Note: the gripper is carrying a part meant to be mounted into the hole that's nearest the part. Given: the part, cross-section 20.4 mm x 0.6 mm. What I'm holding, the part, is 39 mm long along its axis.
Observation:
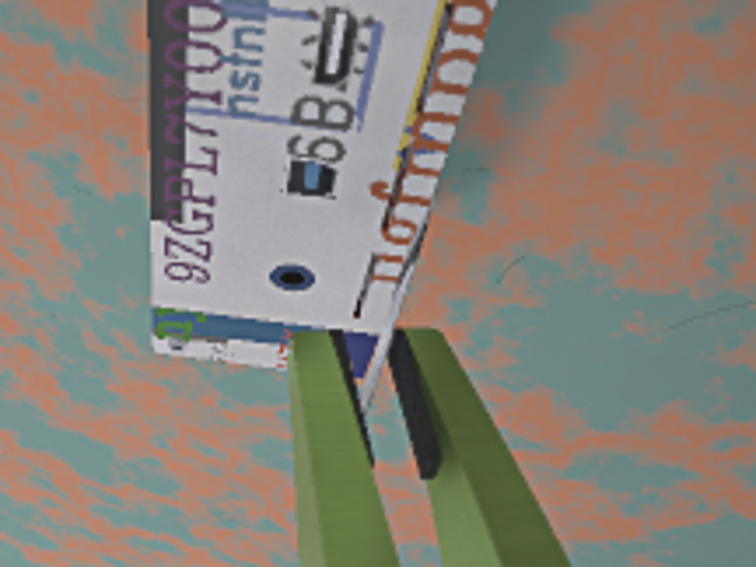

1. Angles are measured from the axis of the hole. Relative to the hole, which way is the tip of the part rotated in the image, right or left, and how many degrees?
Right, 17 degrees
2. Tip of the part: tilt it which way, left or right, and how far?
17° to the left
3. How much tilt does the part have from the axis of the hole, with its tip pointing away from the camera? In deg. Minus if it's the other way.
-14
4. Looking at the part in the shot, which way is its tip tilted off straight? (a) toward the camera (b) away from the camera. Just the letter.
a
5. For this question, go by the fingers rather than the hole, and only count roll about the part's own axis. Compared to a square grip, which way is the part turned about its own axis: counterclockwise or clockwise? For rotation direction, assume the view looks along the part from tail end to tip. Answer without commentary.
counterclockwise
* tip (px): (420, 227)
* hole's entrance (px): (396, 190)
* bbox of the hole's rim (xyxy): [380, 146, 413, 230]
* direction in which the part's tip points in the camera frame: [0.37, -0.88, 0.29]
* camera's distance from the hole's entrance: 14.9 cm
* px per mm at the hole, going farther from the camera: 4.0
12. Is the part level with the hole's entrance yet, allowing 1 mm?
no
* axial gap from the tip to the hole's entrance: 8.0 mm
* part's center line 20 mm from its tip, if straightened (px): (422, 331)
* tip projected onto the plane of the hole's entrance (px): (418, 190)
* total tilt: 22 degrees
